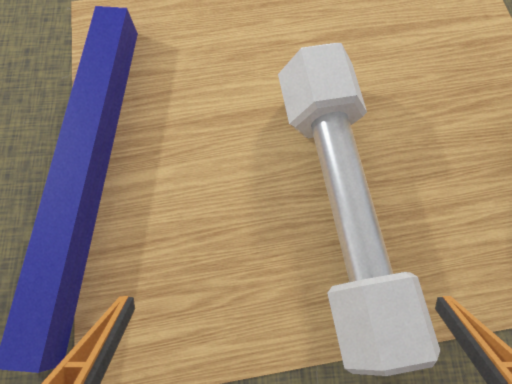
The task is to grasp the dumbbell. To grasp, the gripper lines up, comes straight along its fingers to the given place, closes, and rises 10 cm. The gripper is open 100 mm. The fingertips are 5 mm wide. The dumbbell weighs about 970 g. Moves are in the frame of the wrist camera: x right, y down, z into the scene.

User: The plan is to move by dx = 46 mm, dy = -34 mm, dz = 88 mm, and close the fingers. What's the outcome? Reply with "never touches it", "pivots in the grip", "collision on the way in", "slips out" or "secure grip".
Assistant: slips out

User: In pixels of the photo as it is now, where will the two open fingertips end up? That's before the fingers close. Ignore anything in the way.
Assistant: (266, 196) and (439, 196)

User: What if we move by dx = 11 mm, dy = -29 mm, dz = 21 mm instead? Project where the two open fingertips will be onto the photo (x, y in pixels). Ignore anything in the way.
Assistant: (181, 212) and (437, 213)

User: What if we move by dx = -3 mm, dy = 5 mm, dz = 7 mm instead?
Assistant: (134, 311) and (417, 311)

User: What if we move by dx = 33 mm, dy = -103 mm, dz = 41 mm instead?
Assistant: (238, 44) and (462, 44)
